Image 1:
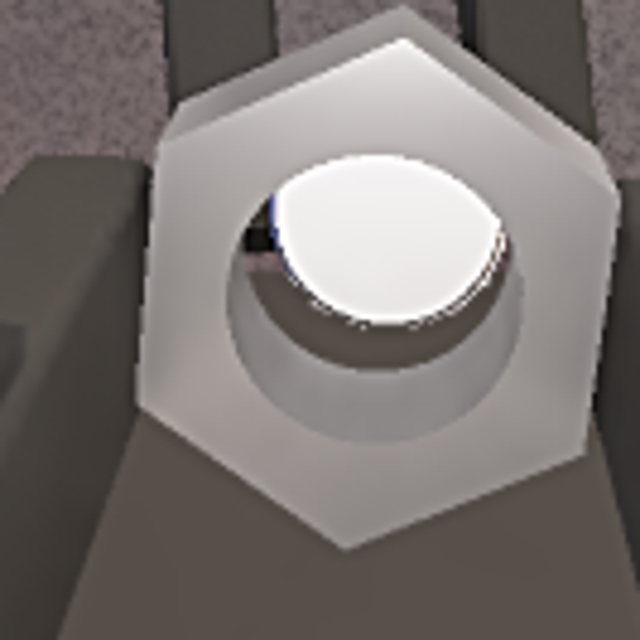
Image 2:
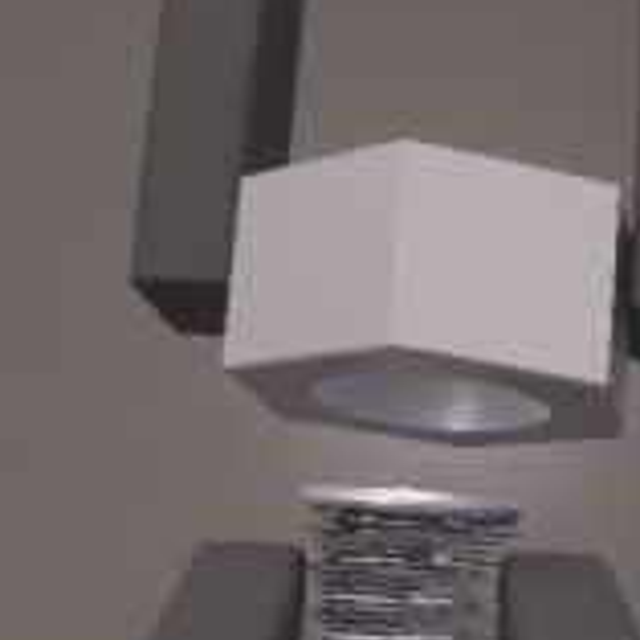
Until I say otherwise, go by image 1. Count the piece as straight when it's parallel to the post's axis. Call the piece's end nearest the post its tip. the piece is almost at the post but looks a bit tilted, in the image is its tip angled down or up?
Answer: its tip is angled up.

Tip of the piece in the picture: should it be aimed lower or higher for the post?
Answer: lower

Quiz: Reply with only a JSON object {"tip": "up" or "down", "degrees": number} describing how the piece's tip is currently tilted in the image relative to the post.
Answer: {"tip": "up", "degrees": 7.4}

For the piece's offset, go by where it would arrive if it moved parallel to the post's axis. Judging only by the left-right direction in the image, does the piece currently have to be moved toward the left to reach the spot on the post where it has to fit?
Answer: No

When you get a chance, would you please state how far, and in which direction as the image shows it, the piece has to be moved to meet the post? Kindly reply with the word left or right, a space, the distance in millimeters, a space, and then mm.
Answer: right 0.8 mm

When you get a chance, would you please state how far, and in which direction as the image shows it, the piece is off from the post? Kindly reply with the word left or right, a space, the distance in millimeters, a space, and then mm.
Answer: left 0.8 mm

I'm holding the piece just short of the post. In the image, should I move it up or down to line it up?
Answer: up

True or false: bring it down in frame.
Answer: False

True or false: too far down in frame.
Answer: True
